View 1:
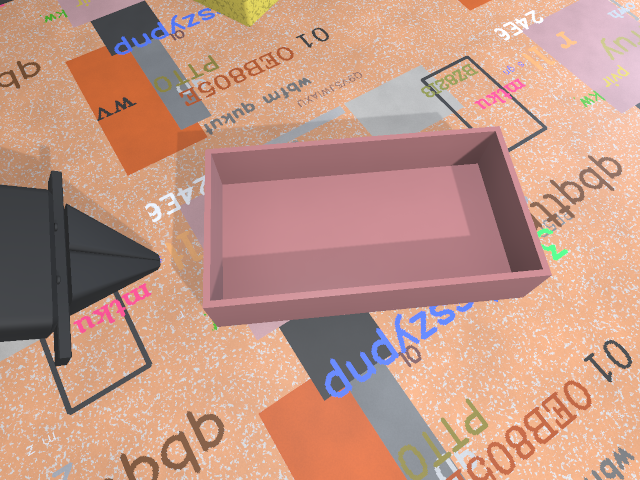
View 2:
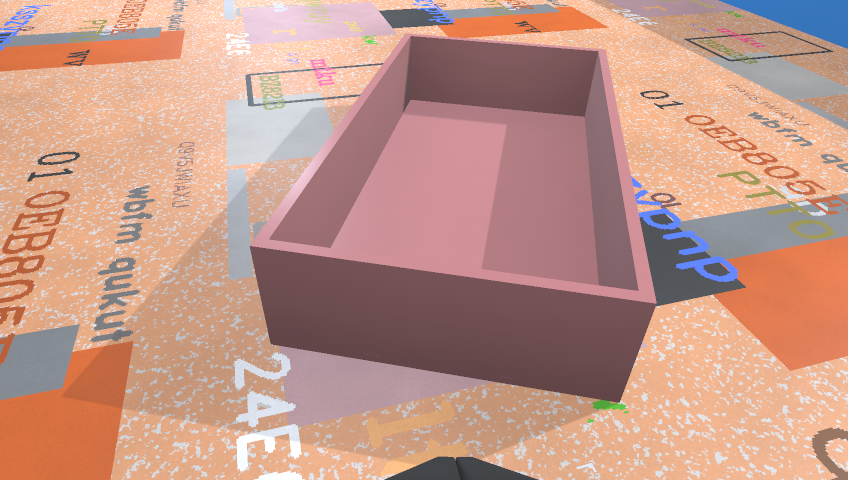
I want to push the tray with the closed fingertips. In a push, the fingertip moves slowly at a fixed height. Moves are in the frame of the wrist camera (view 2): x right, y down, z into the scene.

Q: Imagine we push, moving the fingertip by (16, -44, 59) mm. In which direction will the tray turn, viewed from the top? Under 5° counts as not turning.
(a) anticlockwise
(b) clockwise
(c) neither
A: c
